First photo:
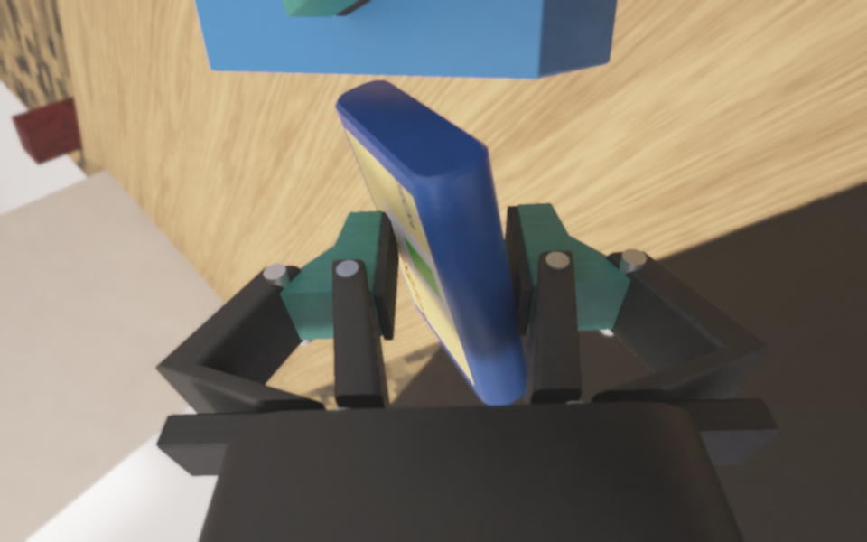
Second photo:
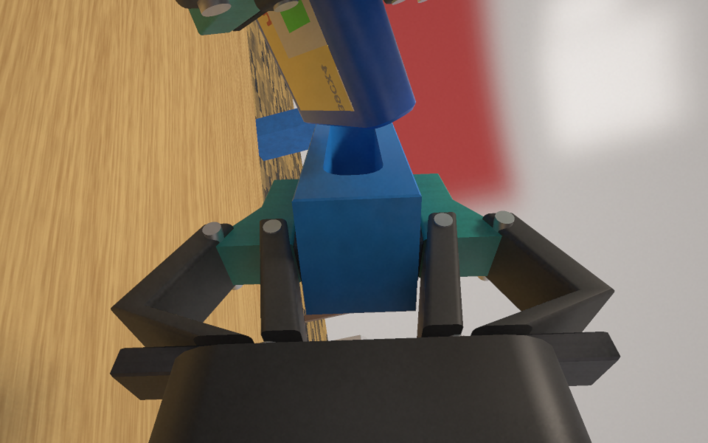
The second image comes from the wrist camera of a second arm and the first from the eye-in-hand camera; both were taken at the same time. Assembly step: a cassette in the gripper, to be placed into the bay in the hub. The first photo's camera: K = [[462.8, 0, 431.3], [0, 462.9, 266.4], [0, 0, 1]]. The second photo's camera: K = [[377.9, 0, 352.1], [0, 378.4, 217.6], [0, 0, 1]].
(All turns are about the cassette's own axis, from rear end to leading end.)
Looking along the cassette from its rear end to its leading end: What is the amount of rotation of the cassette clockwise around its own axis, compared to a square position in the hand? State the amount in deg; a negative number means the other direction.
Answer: +27.5
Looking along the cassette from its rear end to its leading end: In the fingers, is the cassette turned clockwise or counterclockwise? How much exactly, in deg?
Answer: 27.5° clockwise
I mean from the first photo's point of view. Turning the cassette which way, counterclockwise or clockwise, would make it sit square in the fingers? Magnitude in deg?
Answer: 27.5° clockwise
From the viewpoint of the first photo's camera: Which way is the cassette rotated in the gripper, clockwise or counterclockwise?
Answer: Counterclockwise
